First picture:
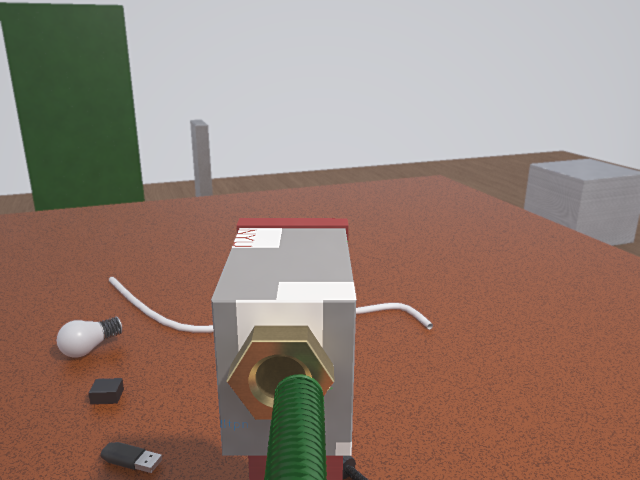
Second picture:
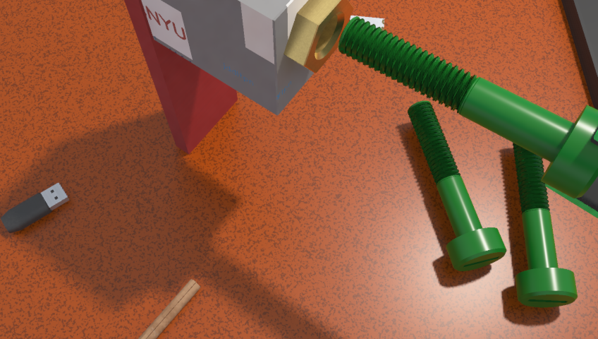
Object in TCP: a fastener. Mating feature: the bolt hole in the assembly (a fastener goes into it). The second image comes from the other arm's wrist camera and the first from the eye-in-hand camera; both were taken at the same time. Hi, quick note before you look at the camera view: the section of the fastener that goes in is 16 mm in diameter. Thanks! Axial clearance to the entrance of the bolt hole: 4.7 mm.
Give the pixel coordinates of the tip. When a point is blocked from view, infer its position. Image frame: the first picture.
(299, 394)
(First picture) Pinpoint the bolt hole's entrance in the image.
(280, 381)
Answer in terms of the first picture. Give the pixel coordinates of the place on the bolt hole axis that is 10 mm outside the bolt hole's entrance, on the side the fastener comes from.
(278, 401)
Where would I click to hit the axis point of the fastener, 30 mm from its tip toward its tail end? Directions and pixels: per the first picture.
(296, 459)
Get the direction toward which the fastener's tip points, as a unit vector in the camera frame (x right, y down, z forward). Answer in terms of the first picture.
[-0.01, -0.30, 0.95]
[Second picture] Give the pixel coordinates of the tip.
(348, 34)
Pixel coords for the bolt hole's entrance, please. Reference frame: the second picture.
(329, 36)
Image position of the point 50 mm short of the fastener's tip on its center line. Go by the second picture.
(461, 91)
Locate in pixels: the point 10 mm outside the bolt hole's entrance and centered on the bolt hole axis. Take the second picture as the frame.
(351, 48)
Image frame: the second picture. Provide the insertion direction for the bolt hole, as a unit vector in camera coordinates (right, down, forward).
[-0.82, -0.52, 0.25]
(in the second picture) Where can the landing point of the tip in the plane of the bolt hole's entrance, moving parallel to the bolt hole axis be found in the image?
(338, 28)
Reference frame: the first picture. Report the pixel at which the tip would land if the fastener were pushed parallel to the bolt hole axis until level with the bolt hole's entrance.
(299, 386)
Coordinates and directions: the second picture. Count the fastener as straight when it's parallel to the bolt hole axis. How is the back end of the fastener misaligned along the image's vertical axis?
Tilted up
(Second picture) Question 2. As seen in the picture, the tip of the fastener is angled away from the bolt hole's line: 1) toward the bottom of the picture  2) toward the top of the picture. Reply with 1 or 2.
1
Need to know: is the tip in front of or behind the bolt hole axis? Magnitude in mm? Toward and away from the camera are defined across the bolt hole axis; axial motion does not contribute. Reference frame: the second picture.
Behind, 4.8 mm
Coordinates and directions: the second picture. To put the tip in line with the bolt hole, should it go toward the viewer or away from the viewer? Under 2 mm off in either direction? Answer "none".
Toward
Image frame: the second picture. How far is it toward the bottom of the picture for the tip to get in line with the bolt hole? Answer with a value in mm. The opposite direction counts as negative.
4.1
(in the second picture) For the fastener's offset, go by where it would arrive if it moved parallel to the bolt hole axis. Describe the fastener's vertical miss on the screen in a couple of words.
Too far up
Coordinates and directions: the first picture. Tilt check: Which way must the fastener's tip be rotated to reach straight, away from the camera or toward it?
The tip must be rotated 3° toward the camera.
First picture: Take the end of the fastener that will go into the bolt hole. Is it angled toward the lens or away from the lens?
Away from the lens
